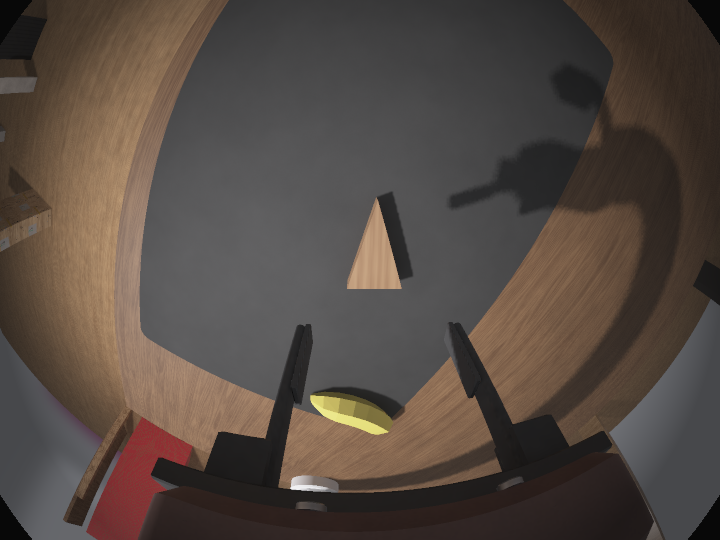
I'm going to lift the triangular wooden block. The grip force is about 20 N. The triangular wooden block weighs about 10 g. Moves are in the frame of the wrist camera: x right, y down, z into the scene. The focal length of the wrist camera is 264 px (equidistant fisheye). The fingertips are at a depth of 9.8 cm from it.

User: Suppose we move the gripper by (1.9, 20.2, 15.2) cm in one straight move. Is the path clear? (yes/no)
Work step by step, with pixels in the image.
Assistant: Path of the gripper's tip: (380, 333) to (383, 463)
Height above the table: 10.3 cm to 4.8 cm
Nothing is in the way.
Answer: yes

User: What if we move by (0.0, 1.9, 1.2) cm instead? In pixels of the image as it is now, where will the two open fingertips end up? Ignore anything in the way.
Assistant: (318, 368) and (434, 365)

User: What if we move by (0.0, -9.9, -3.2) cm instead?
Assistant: (306, 48) and (456, 56)

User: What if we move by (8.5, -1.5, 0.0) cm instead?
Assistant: (517, 291) and (591, 287)

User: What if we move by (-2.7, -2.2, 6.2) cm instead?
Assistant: (287, 273) and (371, 273)
